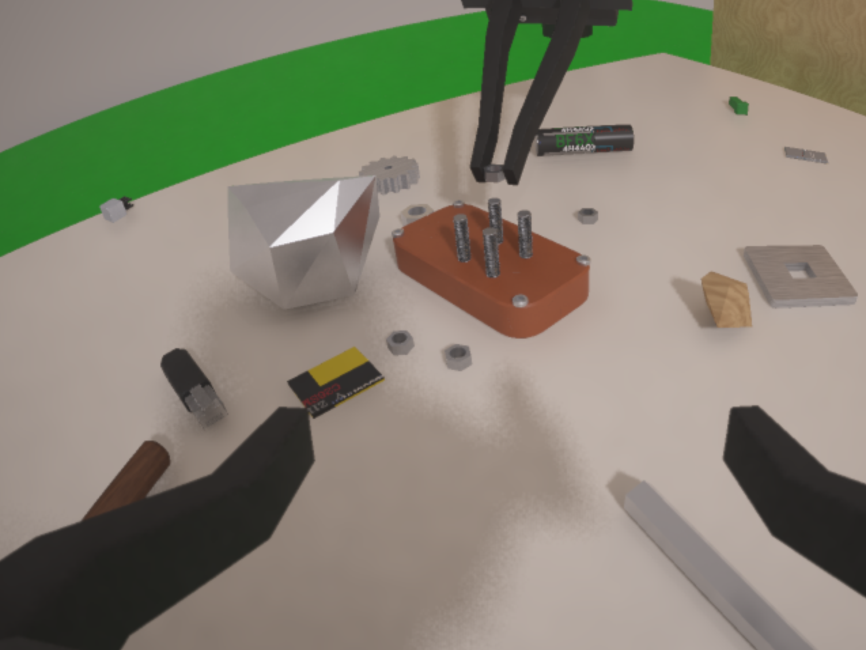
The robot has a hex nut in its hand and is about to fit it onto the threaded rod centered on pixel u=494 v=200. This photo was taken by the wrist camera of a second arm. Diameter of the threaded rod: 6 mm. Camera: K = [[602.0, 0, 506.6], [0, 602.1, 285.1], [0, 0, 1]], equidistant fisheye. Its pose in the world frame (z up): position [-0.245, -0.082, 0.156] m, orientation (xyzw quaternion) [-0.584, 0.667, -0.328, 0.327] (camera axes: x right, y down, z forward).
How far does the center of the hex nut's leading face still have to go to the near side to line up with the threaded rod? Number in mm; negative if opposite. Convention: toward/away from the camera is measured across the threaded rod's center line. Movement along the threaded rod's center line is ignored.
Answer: +19.0
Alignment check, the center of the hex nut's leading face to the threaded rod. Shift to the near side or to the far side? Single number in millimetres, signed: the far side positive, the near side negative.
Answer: -19.0
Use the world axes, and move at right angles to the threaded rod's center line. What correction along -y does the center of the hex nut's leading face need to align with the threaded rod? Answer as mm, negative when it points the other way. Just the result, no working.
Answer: -2.2
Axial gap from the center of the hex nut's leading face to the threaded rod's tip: 1.9 mm
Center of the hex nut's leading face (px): (495, 178)
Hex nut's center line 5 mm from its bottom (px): (494, 168)
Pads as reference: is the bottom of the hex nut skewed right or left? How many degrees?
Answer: Hard to tell from this view: probably between 11.0 degrees left and 20.0 degrees right. A closer look or another angle would help.
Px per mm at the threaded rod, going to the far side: 1.0
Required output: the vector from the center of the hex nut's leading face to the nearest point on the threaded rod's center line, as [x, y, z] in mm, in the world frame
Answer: [-19.0, 2.2, 0.0]
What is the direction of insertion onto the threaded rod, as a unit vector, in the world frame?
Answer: [0.00, 0.00, -1.00]
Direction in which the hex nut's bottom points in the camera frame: [0.05, 0.82, 0.57]
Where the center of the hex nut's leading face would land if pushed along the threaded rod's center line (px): (495, 182)
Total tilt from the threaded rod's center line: 0.0 degrees
